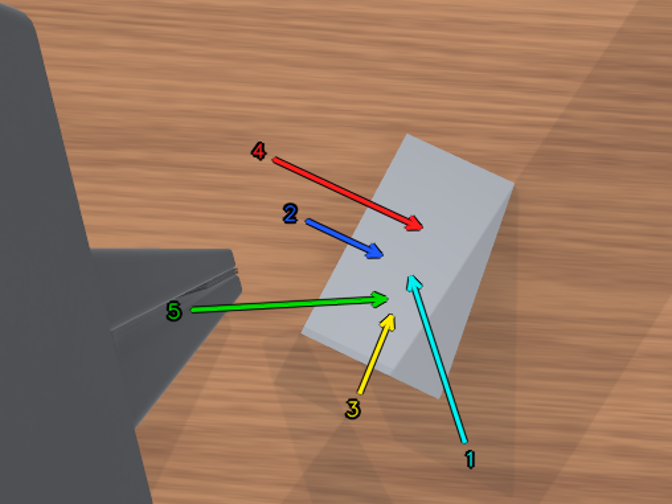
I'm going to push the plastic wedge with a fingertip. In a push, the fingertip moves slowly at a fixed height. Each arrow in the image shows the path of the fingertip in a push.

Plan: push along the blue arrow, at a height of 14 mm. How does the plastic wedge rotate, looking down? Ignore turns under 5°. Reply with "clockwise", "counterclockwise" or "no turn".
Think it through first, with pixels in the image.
The push goes from (307, 221) to (379, 255).
In the image, it goes mostly right.
The center of mass is at (409, 271).
The push's line passes through the center of mass.
Pushing right, through the center of mass, slides it with almost no turn.
Answer: no turn
